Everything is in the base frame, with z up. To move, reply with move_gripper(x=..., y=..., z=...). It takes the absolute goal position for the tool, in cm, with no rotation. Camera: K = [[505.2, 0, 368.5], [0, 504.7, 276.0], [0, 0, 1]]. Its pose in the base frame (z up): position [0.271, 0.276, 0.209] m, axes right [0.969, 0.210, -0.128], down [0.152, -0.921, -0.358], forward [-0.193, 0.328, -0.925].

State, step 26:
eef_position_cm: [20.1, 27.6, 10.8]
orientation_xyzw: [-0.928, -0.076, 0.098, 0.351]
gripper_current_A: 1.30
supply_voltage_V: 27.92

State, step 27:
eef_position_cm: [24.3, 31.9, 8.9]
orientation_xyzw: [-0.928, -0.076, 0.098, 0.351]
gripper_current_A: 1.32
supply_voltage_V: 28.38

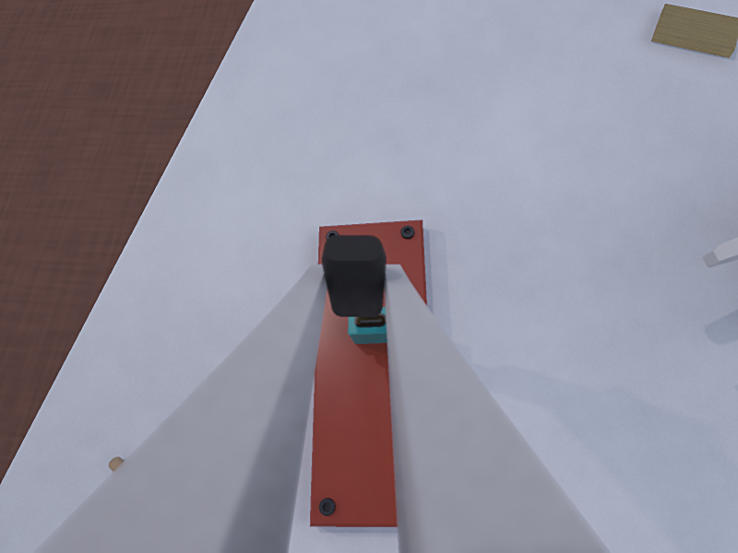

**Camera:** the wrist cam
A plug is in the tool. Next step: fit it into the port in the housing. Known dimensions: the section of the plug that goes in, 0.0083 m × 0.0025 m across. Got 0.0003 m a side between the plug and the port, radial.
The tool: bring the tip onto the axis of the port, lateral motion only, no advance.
move_gripper(x=24.6, y=31.9, z=8.9)
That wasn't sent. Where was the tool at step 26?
[20.1, 27.6, 10.8]
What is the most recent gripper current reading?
1.32 A
